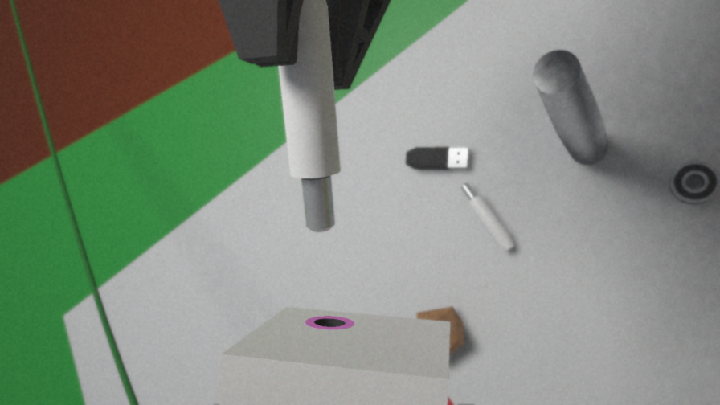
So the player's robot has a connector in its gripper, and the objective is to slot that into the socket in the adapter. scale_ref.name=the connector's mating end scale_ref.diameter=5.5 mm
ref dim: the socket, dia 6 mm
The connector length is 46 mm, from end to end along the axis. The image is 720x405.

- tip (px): [321, 228]
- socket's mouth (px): [329, 322]
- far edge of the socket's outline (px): [329, 318]
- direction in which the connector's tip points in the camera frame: [0.07, 0.96, 0.29]
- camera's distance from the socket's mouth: 9.9 cm
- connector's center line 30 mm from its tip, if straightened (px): [327, 68]
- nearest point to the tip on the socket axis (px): [333, 229]
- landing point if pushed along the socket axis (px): [317, 321]
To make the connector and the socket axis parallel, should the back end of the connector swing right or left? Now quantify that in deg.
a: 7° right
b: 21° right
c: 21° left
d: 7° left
a
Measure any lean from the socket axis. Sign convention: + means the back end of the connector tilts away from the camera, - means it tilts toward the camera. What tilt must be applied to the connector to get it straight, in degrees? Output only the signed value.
+14
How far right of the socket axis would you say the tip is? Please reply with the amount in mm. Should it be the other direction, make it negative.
-2.4
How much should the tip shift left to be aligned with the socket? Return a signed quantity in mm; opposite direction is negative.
-2.4
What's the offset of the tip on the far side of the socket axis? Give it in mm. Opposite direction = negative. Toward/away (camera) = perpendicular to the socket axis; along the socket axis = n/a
0.7
